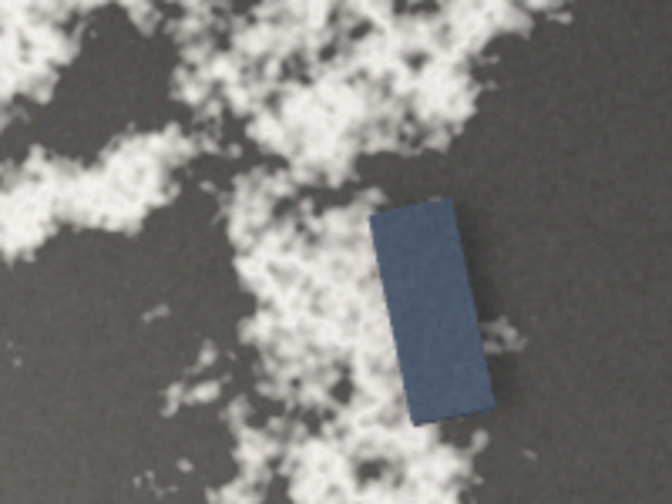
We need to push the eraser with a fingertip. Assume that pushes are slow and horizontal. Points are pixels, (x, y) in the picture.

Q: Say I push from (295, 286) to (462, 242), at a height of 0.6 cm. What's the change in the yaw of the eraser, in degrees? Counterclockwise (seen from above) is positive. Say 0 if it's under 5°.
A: -48
